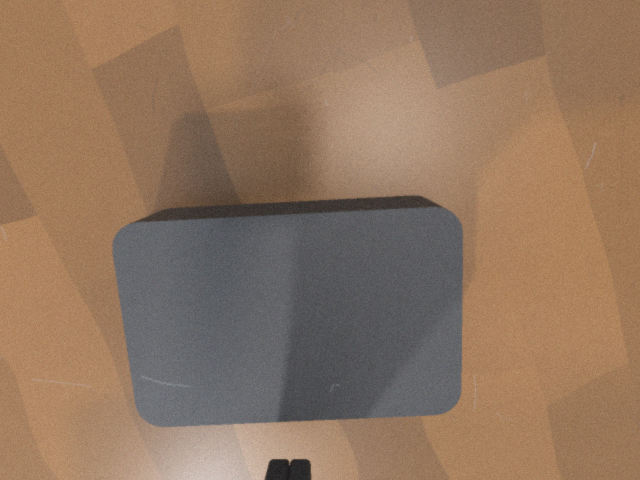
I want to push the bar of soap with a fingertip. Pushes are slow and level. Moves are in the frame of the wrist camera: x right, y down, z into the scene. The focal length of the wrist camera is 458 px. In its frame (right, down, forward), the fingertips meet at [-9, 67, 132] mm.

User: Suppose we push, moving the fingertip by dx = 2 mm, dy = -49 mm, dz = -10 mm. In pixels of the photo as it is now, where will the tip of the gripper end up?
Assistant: [294, 307]

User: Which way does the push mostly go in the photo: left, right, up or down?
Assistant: up

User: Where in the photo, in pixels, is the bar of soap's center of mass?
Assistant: [295, 305]

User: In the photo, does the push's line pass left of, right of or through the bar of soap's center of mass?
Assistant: Through it

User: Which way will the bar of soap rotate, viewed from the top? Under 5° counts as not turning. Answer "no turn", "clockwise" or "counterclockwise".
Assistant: no turn
